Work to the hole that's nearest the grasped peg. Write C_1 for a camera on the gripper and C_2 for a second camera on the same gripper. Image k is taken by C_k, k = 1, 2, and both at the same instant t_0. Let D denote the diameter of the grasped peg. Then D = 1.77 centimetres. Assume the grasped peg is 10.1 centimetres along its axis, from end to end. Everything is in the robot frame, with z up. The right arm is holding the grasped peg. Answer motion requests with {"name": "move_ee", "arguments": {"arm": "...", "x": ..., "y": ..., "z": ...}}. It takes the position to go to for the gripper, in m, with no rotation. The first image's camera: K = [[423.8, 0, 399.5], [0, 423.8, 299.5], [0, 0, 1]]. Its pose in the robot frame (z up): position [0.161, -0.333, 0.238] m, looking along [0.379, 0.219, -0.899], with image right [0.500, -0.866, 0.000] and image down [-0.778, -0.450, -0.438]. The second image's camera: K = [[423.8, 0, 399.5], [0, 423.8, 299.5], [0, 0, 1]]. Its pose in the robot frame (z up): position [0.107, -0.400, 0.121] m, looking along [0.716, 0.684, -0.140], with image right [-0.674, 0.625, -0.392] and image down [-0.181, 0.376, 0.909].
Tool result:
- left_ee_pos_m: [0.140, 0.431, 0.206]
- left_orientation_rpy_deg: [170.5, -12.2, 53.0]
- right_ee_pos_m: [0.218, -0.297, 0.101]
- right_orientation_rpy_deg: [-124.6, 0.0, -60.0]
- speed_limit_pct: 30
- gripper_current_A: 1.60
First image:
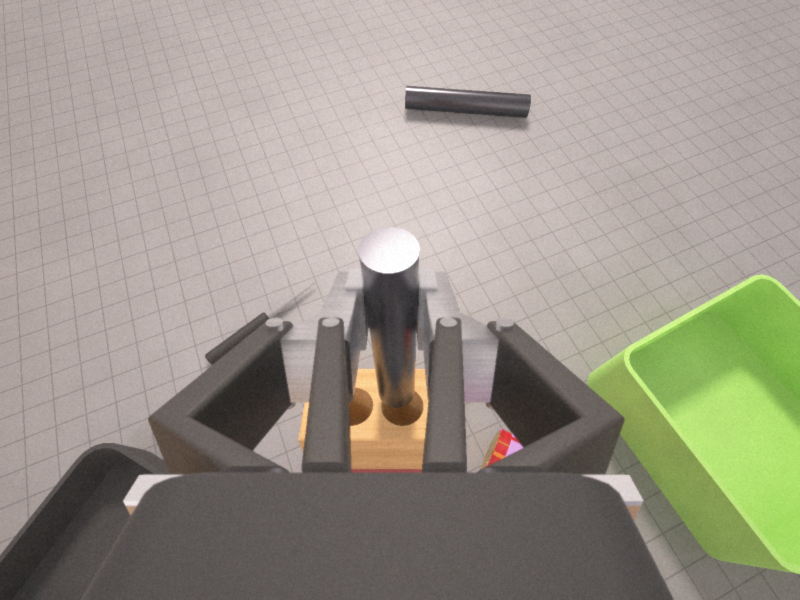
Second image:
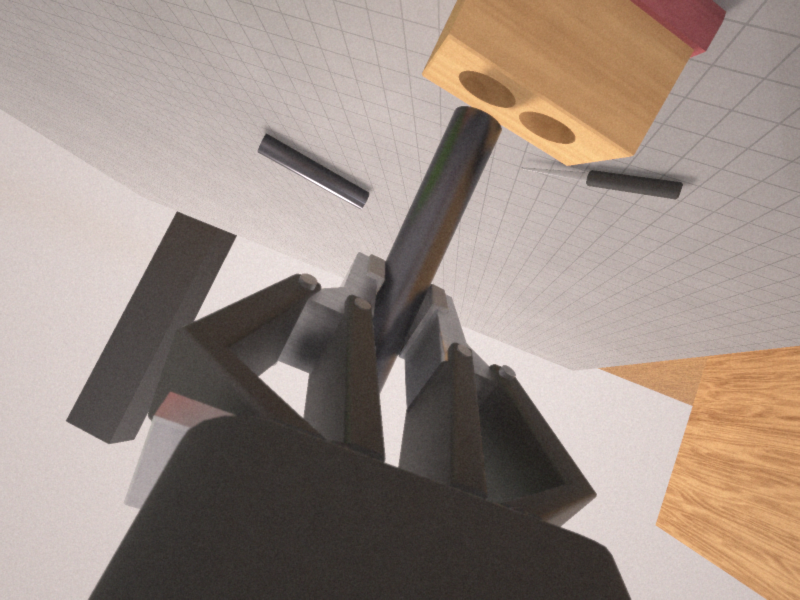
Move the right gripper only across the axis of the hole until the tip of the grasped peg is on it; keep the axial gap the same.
{"name": "move_ee", "arguments": {"arm": "right", "x": 0.216, "y": -0.301, "z": 0.102}}
